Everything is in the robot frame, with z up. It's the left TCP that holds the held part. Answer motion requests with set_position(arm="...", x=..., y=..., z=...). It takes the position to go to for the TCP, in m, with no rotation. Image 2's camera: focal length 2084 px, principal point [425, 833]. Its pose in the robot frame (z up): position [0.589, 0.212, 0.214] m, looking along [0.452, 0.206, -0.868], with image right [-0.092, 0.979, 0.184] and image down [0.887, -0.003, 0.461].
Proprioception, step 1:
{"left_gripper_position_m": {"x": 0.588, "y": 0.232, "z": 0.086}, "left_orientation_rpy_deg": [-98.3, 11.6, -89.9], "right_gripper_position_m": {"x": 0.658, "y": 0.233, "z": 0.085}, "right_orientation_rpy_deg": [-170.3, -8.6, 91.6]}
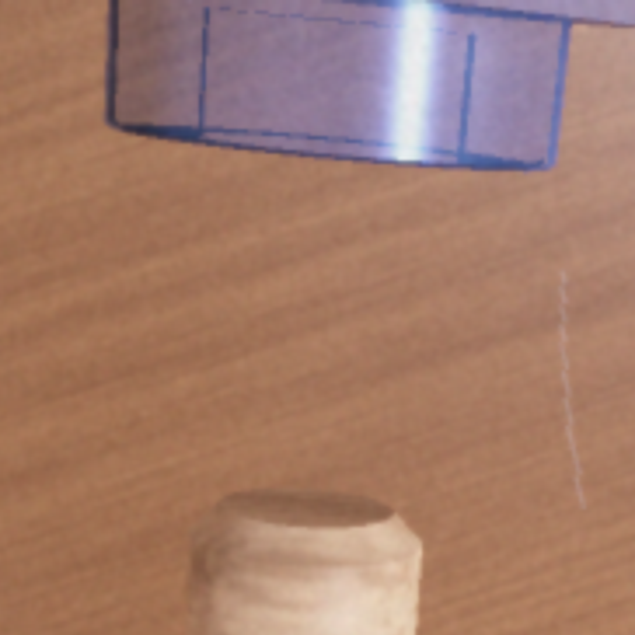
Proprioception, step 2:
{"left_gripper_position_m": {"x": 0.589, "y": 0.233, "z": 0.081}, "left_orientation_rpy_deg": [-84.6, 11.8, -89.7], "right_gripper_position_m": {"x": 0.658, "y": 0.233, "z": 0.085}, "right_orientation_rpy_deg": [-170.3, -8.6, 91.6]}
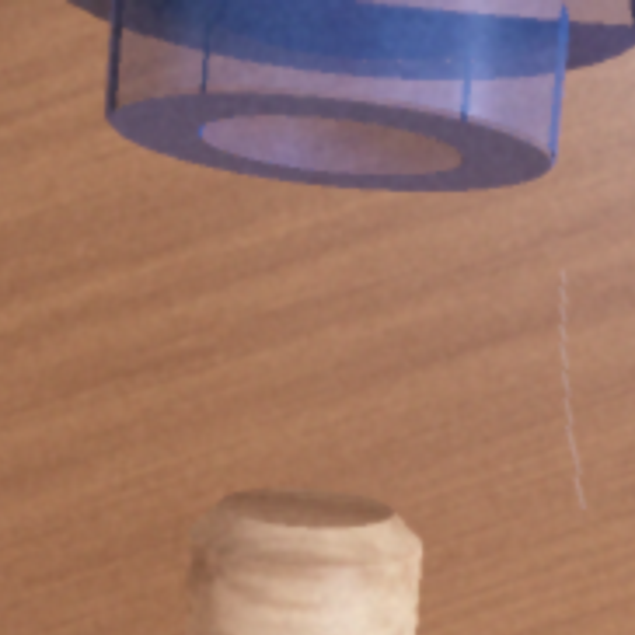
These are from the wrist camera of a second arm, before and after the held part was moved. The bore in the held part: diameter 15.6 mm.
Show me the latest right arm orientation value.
[-170.3, -8.6, 91.6]
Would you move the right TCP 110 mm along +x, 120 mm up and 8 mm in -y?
set_position(arm="right", x=0.768, y=0.225, z=0.205)
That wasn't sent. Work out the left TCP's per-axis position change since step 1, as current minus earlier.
{"x": 0.001, "y": 0.001, "z": -0.005}
